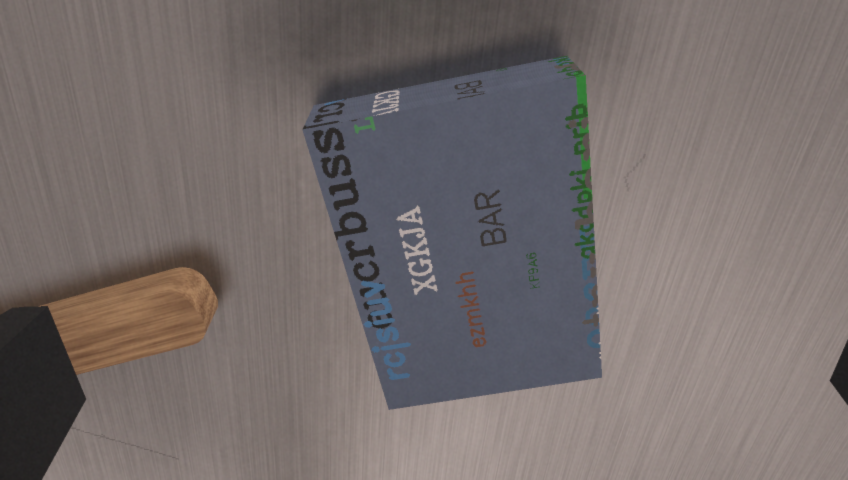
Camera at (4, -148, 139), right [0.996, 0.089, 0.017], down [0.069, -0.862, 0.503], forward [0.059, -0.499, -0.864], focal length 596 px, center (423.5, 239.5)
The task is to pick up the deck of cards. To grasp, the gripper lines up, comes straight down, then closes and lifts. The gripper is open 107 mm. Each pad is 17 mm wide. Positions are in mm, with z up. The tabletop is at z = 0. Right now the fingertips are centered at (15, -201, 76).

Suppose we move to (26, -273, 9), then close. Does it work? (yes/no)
no

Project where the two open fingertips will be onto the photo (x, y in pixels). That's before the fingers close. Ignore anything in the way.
(271, 392) and (633, 383)

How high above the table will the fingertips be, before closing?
9 mm

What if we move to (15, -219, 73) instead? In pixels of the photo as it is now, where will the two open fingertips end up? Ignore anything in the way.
(101, 428) and (786, 411)

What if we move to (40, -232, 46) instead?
(296, 380) and (806, 368)
